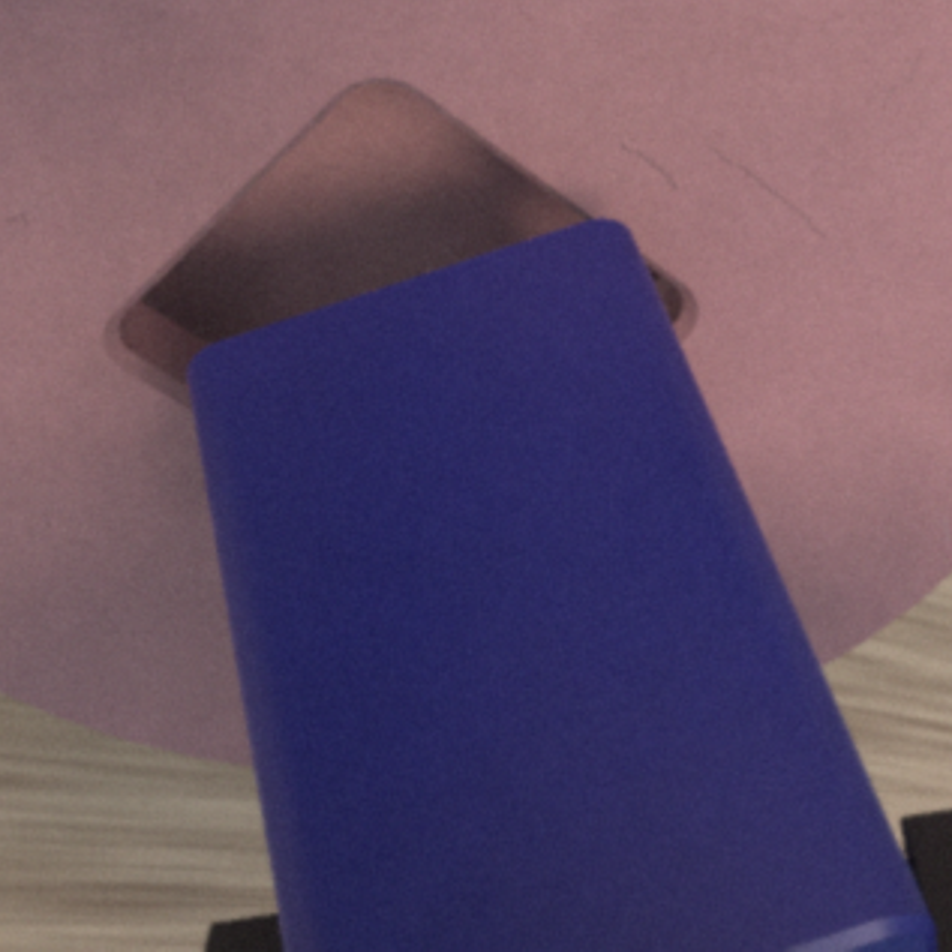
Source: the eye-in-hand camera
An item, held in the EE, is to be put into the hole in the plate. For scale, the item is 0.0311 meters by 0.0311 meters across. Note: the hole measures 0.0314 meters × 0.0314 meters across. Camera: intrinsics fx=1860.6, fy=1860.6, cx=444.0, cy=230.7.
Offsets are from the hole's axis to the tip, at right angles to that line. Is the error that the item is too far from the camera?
Yes
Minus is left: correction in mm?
-3.6 mm
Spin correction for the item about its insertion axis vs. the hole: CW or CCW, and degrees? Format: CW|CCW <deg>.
CCW 34
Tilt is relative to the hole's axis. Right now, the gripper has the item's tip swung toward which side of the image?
Left
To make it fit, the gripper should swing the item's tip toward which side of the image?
Right
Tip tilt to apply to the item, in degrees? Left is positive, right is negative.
-12°
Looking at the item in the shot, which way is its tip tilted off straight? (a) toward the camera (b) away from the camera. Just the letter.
a
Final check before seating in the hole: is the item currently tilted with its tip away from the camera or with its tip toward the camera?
It is tilted with its tip 6° toward the camera.
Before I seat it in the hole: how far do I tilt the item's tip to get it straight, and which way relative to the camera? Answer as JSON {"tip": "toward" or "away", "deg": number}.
{"tip": "away", "deg": 6}
